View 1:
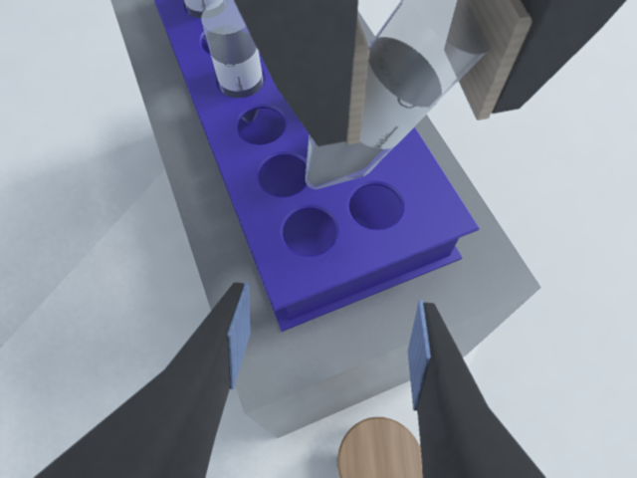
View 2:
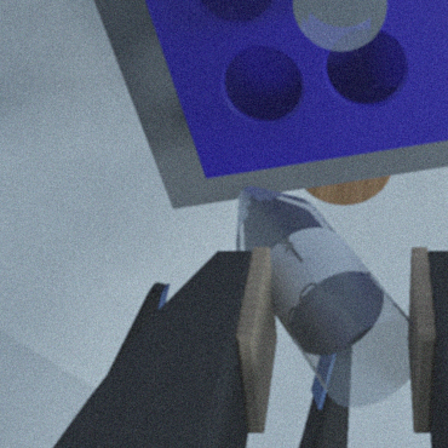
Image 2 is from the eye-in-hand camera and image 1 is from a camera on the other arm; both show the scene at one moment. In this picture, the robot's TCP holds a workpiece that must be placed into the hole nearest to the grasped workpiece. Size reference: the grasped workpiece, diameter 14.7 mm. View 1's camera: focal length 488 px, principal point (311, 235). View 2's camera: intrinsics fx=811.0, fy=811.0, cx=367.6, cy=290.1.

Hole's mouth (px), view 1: (309, 230)
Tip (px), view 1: (312, 182)
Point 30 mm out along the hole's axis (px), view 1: (304, 170)
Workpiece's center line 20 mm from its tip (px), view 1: (360, 125)
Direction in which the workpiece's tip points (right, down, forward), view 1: [-0.44, 0.45, 0.78]
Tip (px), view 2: (249, 195)
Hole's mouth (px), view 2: (262, 86)
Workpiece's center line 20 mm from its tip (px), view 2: (296, 259)
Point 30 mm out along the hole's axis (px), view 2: (242, 158)
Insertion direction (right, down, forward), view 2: [0.01, -0.60, 0.80]
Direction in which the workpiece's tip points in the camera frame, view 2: [-0.47, -0.57, 0.68]
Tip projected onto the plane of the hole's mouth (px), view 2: (269, 112)
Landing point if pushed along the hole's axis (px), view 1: (316, 246)

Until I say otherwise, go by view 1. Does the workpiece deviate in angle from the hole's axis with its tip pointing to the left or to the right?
Left

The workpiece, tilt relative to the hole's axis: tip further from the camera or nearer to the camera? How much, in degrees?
1° nearer

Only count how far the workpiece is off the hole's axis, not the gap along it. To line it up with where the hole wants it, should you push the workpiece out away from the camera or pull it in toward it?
Push out

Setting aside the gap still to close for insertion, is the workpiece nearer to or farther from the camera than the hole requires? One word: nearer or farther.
nearer

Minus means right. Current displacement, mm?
-2 mm

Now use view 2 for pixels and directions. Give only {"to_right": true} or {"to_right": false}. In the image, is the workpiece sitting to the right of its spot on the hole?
{"to_right": true}
